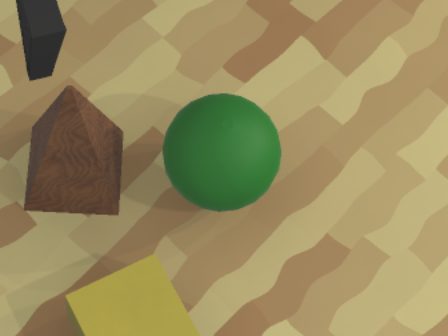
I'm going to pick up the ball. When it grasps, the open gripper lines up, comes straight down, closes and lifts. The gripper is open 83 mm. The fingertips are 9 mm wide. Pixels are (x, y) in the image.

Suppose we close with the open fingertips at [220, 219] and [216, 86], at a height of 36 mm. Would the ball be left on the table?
No.
